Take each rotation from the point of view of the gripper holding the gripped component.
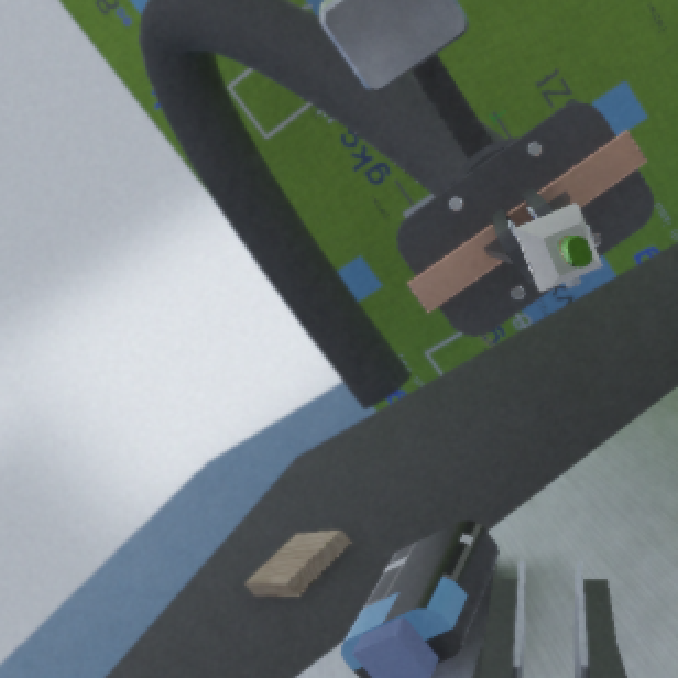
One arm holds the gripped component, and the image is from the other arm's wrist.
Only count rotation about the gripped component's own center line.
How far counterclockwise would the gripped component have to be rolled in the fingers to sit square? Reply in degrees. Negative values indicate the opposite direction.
-12
